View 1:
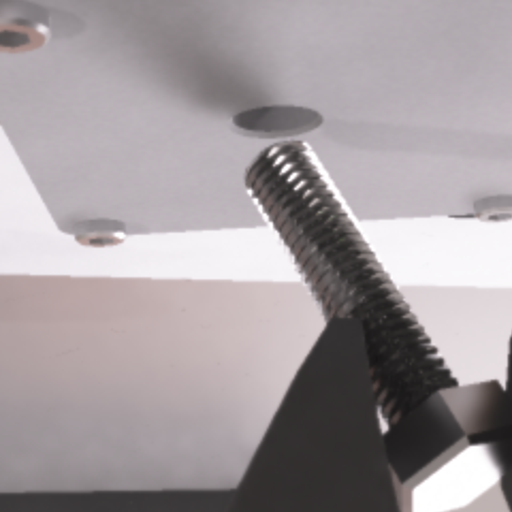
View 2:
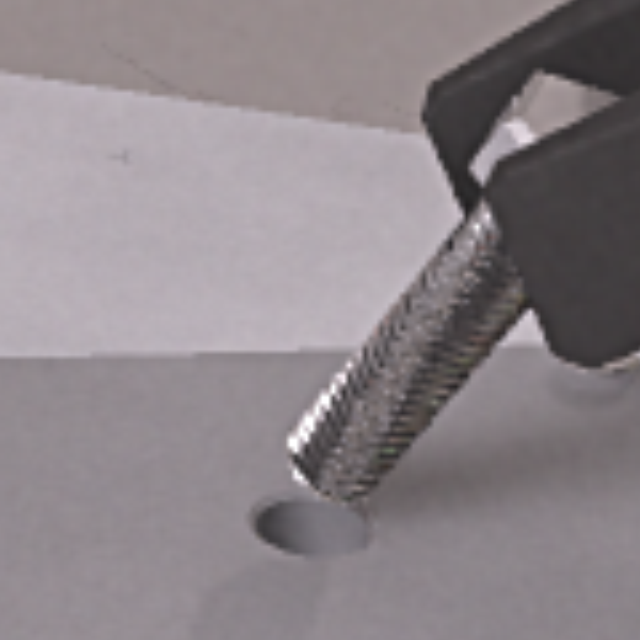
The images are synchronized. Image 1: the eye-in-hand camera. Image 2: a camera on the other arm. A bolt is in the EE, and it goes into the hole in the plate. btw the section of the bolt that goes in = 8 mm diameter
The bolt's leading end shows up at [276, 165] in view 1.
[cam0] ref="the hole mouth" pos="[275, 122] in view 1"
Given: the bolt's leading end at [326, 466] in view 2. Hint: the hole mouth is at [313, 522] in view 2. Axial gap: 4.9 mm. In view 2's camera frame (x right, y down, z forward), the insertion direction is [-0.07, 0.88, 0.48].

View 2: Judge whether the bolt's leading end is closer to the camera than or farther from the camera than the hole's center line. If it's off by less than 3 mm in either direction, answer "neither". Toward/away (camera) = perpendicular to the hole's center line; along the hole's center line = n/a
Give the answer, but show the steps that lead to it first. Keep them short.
View 2: leading end at [326, 466], hole at [313, 522]
View 1: leading end at [276, 165], hole at [275, 122]
Let g be the gap along the axis, d the offset away from view 2's camera, and s the offset to the right in view 2
s ≈ 0.6 mm
In view 2 it looks 4.4 mm out along the axis: 0.86 g + 0.51 d = 4.4
In view 1 it looks -0.2 mm across the axis (right is positive): -0.95 d + 0.3 s = -0.2
Solving: g = 4.9 mm, d = 0.4 mm
=> neither
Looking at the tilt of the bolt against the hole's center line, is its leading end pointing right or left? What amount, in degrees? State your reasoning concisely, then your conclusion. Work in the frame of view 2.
Leading end at [326, 466]
20 mm back along its center line: [457, 310]
If it were straight, that would be at [351, 235]
The difference has a component of 112.3 px right
At about 13.53 px/mm, that's 112.3 / 13.53 = 8.3 mm
Its tail end leans asin(8.3 / 20) = 25° that way, so its leading end points left
=> left, 25°
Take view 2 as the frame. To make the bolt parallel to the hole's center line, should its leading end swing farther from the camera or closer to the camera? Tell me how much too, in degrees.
closer, 17°
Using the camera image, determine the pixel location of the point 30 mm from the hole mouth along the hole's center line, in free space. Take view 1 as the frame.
[294, 405]
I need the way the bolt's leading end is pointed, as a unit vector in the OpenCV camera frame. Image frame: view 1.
[-0.47, -0.72, 0.52]
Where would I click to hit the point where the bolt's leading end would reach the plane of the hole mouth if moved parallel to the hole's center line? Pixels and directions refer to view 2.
[320, 521]
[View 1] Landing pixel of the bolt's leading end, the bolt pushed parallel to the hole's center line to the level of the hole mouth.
[273, 120]
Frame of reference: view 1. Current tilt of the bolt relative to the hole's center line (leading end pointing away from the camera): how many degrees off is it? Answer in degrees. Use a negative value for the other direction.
20
